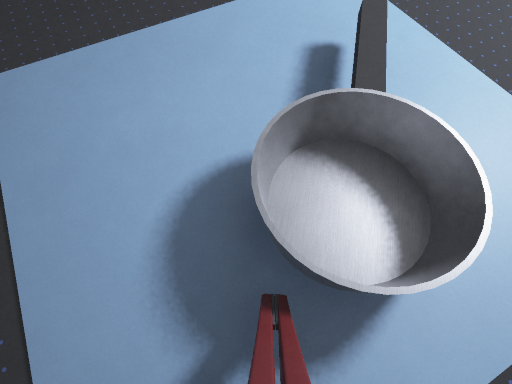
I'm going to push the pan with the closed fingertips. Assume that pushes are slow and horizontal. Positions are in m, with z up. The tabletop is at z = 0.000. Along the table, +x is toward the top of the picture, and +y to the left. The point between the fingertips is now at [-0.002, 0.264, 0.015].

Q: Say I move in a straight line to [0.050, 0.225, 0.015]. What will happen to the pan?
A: It slides along with almost no turn.
